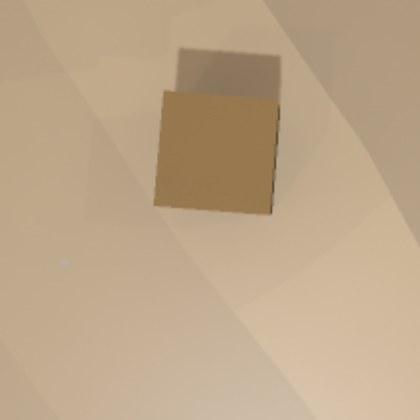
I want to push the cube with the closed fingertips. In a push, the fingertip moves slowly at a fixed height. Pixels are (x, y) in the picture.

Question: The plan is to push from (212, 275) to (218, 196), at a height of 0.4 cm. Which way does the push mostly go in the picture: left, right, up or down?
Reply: up

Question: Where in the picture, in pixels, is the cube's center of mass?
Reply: (221, 156)

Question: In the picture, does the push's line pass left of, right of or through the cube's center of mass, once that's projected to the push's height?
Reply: Through it

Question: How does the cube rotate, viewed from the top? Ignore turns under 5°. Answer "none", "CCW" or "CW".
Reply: none
